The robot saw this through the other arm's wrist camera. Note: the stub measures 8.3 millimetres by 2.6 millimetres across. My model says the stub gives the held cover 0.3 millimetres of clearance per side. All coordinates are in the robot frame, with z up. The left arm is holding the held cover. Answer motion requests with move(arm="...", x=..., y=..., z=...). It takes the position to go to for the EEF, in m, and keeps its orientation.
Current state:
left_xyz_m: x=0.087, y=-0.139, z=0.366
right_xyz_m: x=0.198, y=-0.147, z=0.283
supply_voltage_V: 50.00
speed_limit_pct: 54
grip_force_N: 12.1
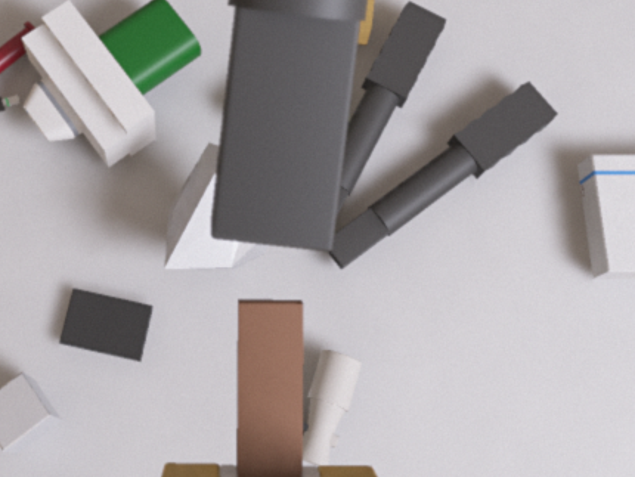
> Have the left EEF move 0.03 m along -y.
move(arm="left", x=0.087, y=-0.169, z=0.366)
